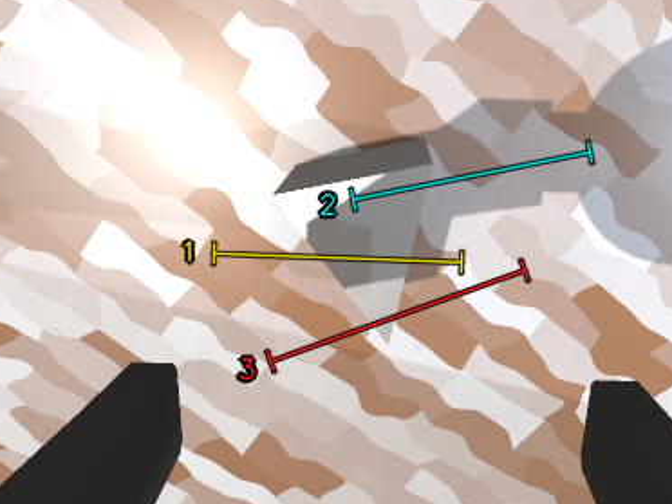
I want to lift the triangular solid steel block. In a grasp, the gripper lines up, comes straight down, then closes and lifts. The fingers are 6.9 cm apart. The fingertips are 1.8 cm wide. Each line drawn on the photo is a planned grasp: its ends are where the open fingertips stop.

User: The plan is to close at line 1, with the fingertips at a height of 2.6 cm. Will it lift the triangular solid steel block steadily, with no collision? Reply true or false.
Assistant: true
